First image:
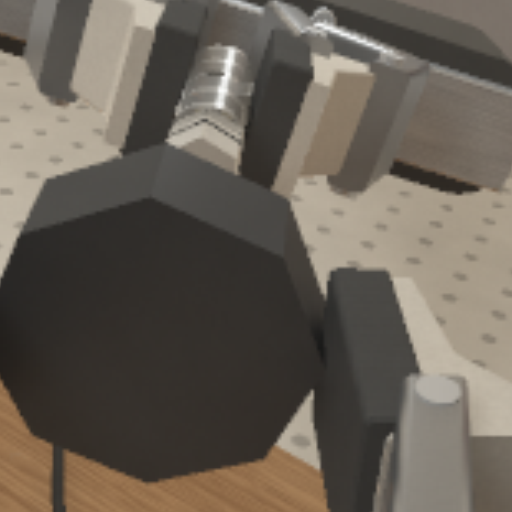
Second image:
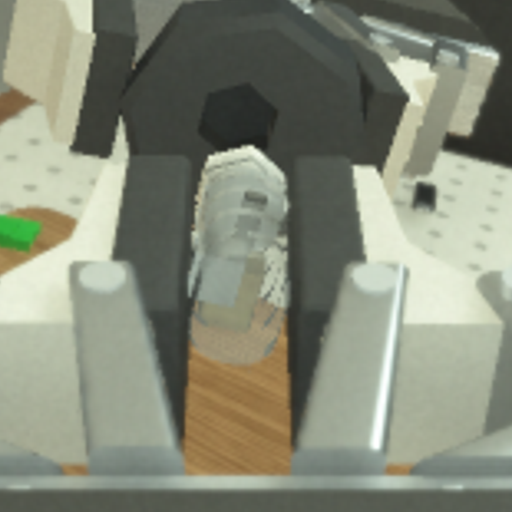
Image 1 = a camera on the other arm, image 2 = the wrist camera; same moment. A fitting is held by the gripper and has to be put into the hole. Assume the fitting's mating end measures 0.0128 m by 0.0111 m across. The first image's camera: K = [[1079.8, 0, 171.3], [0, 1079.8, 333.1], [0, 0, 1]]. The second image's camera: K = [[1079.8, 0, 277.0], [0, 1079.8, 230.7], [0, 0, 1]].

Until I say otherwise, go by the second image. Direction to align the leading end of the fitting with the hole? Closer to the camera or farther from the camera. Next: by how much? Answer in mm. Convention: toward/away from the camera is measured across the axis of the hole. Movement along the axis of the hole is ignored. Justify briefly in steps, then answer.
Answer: The second image: tip at (240, 184), hole at (237, 121)
The first image: tip at (199, 174), hole at (180, 268)
Let g be the gap along the axis, d the offset away from the second image's camera, and s the offset to the right in the second image
s ≈ 0.5 mm
In the second image it looks 8.8 mm out along the axis: 0.35 g + 0.94 d = 8.8
In the first image it looks 14.6 mm out along the axis: 0.54 g - 0.84 d + 0.07 s = 14.6
Solving: g = 26.3 mm, d = -0.4 mm
Answer: 0.4 mm farther
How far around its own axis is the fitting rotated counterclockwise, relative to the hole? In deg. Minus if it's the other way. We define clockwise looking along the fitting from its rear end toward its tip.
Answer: 0
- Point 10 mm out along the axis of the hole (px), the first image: (189, 231)
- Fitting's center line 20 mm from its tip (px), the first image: (212, 119)
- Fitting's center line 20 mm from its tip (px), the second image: (240, 248)
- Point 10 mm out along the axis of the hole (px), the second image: (237, 144)
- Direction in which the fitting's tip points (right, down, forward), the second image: [-0.03, -0.44, 0.90]
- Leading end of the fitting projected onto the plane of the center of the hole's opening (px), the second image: (240, 119)
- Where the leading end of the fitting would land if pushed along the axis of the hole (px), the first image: (177, 264)
